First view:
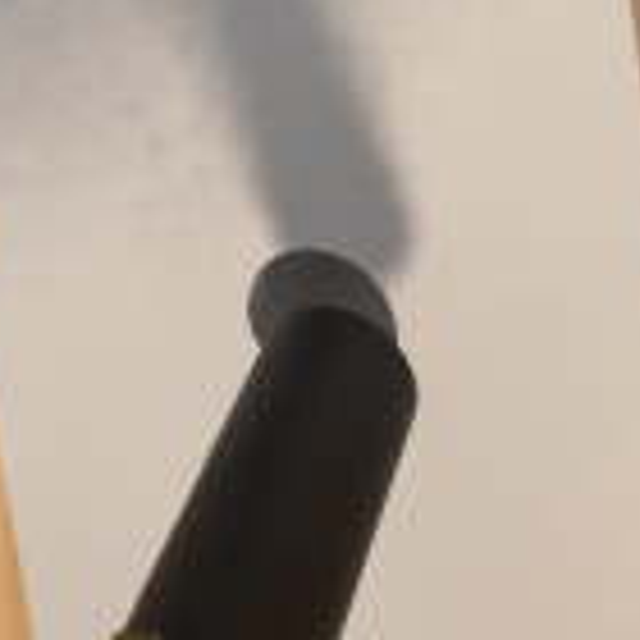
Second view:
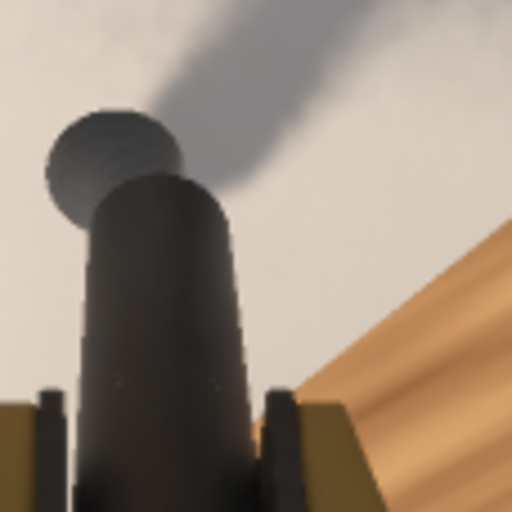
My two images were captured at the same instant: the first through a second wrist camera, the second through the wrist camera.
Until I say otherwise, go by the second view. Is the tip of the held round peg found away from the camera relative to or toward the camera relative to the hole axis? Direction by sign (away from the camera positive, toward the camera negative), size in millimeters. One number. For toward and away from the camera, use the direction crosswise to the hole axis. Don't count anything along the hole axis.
1.9

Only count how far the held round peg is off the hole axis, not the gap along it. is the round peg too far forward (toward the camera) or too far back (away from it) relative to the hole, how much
too far back, 1.9 mm

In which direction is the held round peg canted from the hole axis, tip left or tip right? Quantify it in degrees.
Right, 1 degree

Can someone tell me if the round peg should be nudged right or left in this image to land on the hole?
It should be nudged left.

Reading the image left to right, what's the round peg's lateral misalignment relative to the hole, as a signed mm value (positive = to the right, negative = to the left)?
+3.1 mm
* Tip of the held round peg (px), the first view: [338, 380]
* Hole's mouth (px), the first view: [321, 322]
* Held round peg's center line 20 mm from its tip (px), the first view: [243, 610]
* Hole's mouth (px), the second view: [115, 174]
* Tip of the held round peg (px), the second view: [159, 238]
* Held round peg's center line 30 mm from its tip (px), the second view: [165, 465]
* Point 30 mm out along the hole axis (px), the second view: [118, 366]
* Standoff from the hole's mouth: 7.9 mm
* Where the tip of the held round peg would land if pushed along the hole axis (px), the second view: [156, 194]
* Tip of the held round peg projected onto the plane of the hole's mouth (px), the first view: [367, 310]

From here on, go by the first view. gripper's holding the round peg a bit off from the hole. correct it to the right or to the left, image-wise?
to the left

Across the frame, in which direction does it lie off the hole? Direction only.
right
